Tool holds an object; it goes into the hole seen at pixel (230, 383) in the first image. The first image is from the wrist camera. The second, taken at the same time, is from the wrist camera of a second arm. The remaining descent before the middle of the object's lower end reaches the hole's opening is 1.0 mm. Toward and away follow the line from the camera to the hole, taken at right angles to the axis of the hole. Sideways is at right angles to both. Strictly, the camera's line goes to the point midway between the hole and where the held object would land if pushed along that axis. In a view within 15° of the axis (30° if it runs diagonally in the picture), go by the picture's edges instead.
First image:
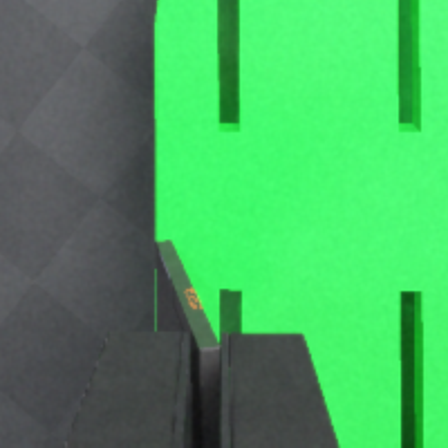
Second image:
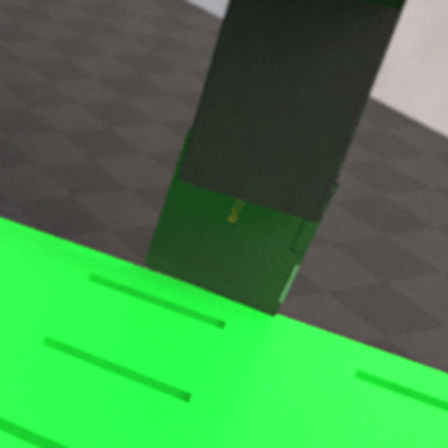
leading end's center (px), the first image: (164, 332)
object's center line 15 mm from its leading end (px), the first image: (182, 388)
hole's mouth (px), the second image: (155, 300)
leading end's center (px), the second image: (208, 288)
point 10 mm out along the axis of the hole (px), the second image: (169, 254)
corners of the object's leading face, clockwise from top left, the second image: (146, 259), (277, 311), (274, 318), (142, 266)
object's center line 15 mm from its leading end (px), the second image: (232, 228)
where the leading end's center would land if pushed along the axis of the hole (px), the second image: (206, 292)
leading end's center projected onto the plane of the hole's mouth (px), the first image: (164, 328)

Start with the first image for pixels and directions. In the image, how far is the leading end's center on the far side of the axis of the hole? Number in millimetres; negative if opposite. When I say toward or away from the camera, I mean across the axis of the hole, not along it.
-7

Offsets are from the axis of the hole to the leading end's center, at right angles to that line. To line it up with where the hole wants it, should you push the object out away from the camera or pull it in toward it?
Push out

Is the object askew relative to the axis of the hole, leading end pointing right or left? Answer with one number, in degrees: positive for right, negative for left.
-12

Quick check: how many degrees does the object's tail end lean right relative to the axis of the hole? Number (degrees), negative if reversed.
12

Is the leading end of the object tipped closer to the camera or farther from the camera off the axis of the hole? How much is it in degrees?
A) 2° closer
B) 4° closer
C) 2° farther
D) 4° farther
D

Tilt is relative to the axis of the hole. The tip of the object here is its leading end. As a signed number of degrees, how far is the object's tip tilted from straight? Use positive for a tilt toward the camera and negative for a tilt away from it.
-4°

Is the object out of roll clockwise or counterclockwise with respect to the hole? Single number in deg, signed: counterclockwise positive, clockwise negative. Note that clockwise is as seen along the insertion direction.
0

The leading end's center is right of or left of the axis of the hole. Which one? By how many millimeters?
9 mm left

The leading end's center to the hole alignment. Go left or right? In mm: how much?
9 mm right
